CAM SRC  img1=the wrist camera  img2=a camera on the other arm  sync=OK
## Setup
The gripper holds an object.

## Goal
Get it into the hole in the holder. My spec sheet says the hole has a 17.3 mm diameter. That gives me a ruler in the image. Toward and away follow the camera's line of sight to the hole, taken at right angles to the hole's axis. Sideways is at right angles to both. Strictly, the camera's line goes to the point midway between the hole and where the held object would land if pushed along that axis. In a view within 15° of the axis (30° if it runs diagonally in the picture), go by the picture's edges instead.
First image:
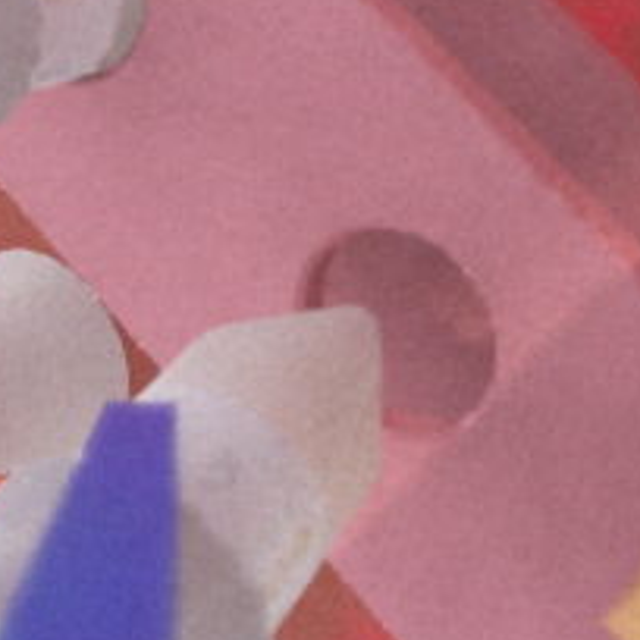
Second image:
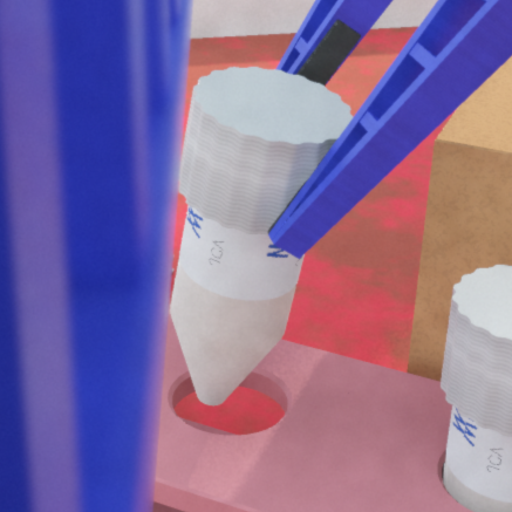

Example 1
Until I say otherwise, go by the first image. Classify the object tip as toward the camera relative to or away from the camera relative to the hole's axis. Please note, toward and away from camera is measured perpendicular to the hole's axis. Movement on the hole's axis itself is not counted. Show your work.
The first image: tip at (356, 328), hole at (391, 335)
The second image: tip at (211, 396), hole at (230, 397)
Let g be the gap along the axis, d the offset away from the first image's camera, and s the offset downward in the first image
s ≈ -2.0 mm
In the first image it looks 2.0 mm out along the axis: 0.59 g + 0.81 d + 0.01 s = 2.0
In the second image it looks 0.0 mm out along the axis: 0.82 g - 0.48 d - 0.31 s = 0.0
Solving: g = 0.5 mm, d = 2.1 mm
=> away
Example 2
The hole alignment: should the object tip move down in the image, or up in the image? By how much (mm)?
down, 2.0 mm
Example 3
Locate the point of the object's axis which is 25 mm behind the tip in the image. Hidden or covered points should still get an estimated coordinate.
(207, 503)
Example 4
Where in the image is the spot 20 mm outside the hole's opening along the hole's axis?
(251, 433)
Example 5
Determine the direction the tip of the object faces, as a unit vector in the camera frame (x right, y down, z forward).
[0.47, -0.41, 0.78]
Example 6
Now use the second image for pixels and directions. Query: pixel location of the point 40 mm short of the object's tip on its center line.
(260, 164)
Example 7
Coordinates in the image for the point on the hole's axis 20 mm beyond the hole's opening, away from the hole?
(235, 280)
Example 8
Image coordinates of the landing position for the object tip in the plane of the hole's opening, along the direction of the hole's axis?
(211, 398)
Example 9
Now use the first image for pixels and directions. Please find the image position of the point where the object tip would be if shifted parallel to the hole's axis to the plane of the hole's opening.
(360, 326)
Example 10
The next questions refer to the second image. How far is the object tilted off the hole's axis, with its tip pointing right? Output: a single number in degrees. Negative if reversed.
-8
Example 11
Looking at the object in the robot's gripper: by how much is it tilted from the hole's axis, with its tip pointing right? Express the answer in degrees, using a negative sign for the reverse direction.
-8
